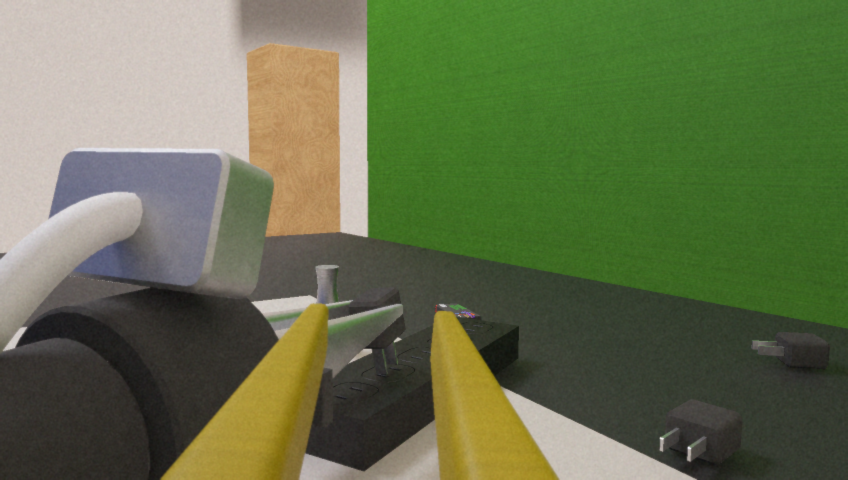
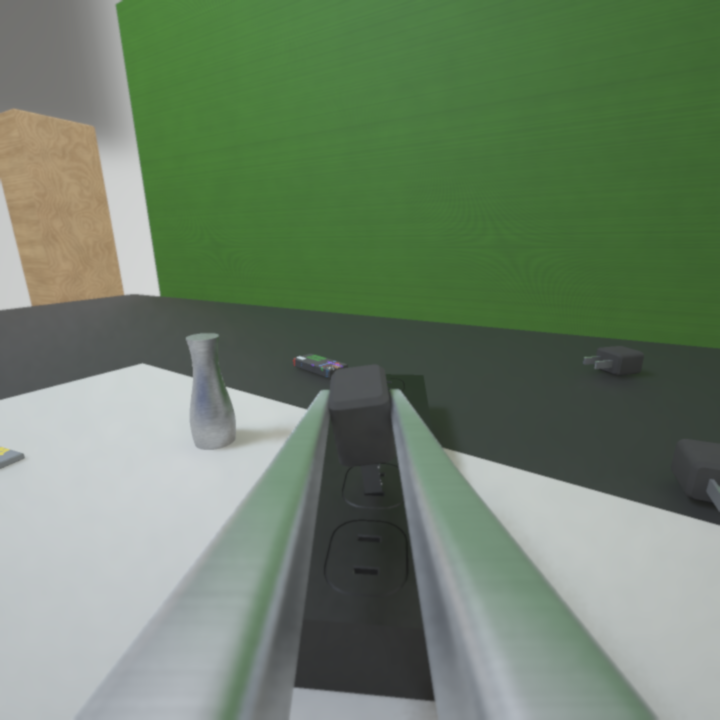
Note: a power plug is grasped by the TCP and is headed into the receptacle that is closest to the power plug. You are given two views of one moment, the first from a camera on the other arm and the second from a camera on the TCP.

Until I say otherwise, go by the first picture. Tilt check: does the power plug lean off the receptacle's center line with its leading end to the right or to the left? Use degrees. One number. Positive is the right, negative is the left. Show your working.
Leading end at (387, 369)
30 mm back along its center line: (377, 317)
If it were straight, that would be at (387, 315)
The difference has a component of 10.0 px to the left
At about 1.86 px/mm, that's 10.0 / 1.86 = 5.4 mm
Its back end leans asin(5.4 / 30) = 10° that way, so its leading end points to the right
Answer: 10
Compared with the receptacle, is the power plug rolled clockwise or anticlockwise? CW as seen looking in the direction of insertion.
anticlockwise
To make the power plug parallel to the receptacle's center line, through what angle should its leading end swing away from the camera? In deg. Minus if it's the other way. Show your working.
If it were straight, the power plug would be seen about 71° from end-on
It's seen about 68° from end-on
Its back end leans 71 - 68 = 3° nearer to the camera, so its leading end points further from the camera
Answer: -3
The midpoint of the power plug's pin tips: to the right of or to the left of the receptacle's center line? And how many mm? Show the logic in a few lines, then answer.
Leading end at (387, 369), receptacle at (388, 372)
Gap along the axis ≈ 1.5 mm
Pushed straight in, it lands at (387, 371)
Its miss has a component of 1.0 px to the left
Scale that way ≈ 1.83 px/mm
Offset = 1.0 / 1.83 = 0.5 mm
Answer: left, 0.5 mm
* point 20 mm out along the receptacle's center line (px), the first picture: (388, 336)
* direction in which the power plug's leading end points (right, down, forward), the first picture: [0.17, 0.97, 0.19]
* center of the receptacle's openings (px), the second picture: (375, 483)
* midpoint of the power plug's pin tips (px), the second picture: (373, 479)
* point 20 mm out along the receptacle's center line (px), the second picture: (375, 436)
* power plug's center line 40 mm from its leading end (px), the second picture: (358, 389)
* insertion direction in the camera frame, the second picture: [0.01, 0.96, 0.29]
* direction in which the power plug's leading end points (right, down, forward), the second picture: [0.14, 0.90, 0.42]
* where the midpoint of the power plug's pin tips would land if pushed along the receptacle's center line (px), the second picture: (373, 483)
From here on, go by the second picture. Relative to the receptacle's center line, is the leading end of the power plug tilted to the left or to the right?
right
